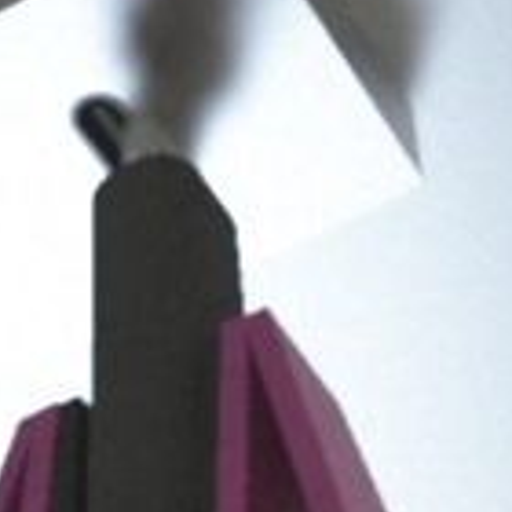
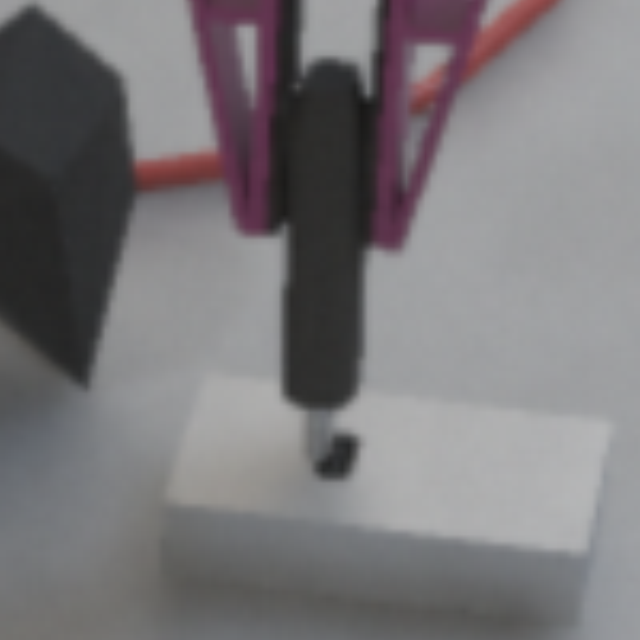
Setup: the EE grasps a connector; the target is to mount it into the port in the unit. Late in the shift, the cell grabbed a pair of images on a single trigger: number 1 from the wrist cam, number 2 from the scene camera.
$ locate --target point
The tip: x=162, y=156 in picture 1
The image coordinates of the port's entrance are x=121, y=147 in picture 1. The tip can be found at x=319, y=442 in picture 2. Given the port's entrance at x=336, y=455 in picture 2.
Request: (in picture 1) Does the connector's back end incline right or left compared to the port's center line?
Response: right
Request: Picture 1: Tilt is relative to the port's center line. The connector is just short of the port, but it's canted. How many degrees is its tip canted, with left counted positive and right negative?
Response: +2°
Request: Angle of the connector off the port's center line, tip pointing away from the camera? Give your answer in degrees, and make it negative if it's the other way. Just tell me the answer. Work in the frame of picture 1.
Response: 1
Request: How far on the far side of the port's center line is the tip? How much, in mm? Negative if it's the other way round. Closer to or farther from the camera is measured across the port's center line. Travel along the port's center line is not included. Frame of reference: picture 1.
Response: 0.5
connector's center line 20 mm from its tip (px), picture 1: x=169, y=336
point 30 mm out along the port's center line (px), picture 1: x=111, y=437
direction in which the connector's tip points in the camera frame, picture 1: [-0.02, -0.67, 0.74]
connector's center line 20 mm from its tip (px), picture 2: x=324, y=282
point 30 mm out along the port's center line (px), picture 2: x=353, y=213
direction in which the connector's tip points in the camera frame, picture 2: [0.05, 0.82, 0.56]
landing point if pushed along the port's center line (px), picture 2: x=319, y=443
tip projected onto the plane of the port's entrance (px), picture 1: x=162, y=154
